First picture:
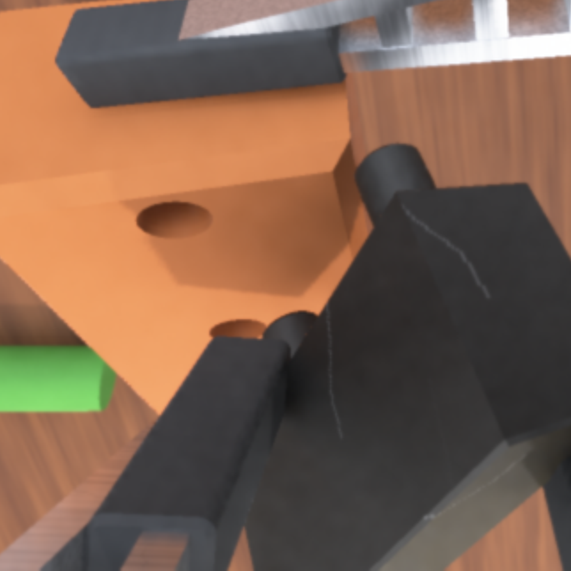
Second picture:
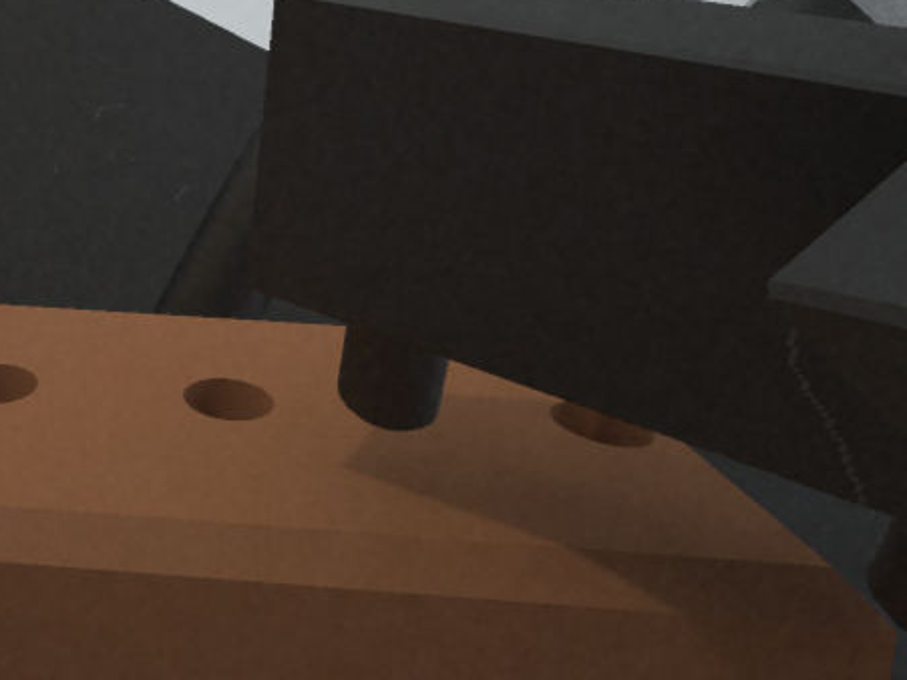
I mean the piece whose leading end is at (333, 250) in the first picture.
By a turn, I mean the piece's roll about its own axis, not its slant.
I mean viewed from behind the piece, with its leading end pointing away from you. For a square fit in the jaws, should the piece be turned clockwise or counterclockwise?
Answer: counterclockwise
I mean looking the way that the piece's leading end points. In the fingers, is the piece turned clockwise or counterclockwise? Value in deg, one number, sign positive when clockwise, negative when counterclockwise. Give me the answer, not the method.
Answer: +23
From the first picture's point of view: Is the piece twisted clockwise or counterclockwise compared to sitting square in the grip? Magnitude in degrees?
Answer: clockwise, 23°
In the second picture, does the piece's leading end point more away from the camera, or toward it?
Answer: away
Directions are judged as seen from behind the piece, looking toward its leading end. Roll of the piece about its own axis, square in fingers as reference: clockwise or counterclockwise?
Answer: clockwise
